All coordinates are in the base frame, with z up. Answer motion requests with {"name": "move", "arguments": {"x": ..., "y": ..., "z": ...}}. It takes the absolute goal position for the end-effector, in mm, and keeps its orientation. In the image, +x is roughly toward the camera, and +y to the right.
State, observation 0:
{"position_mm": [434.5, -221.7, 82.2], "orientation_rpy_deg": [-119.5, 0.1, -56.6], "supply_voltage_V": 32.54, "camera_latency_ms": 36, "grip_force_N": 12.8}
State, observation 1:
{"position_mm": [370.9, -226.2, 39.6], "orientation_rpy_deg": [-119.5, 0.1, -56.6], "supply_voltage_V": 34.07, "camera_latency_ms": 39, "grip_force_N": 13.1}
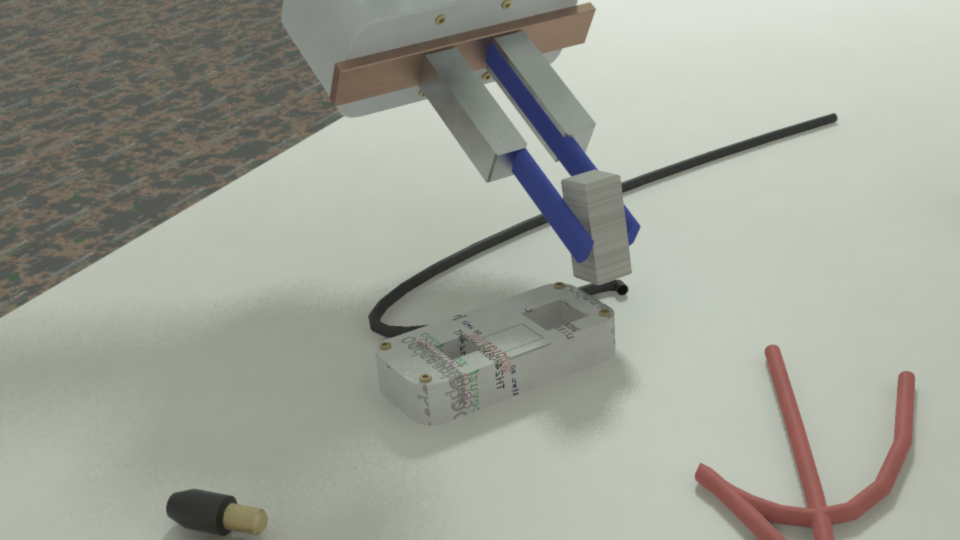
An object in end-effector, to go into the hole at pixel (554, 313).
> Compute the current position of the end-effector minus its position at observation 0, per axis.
[-63.6, -4.5, -42.6]
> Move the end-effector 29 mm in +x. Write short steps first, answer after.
Now at [370.9, -226.2, 39.6]
Move by [29.0, 0.0, 0.0]
x: 370.9 + 29.0 = 399.9
y: -226.2 + 0.0 = -226.2
z: 39.6 + 0.0 = 39.6
Answer: {"name": "move", "arguments": {"x": 399.9, "y": -226.2, "z": 39.6}}
